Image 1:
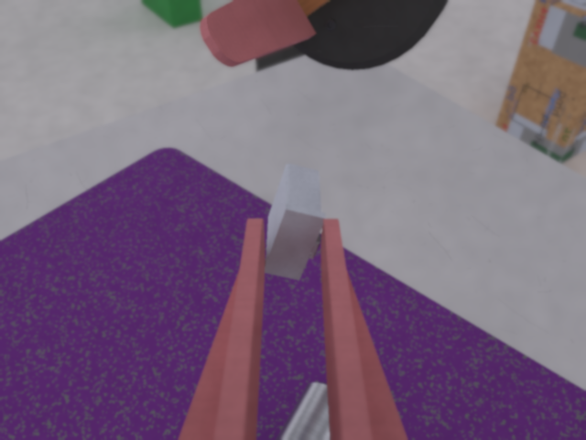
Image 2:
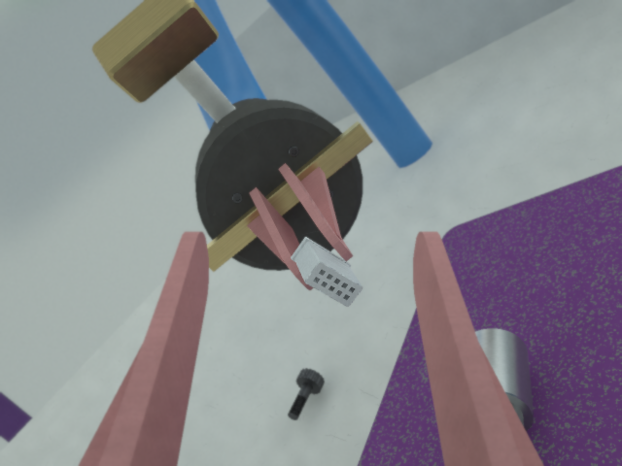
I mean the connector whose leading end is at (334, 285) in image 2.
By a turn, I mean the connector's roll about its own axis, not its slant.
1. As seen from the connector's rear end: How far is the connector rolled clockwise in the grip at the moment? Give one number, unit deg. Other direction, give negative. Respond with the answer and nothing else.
16.6

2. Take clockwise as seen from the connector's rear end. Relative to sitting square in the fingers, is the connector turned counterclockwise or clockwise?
Clockwise

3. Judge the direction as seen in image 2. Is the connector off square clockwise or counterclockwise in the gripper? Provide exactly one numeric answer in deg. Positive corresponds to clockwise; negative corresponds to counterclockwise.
-16.6

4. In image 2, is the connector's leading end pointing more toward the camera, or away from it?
Toward
